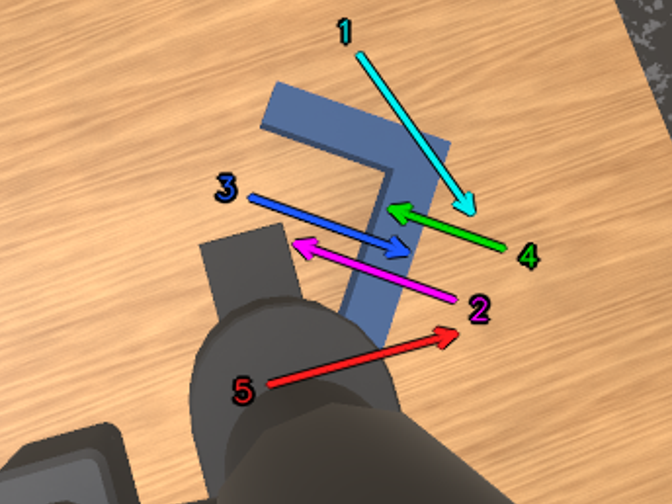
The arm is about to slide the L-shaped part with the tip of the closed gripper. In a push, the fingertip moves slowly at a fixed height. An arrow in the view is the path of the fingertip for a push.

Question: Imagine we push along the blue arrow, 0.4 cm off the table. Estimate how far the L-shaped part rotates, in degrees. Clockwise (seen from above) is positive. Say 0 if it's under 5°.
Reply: -21
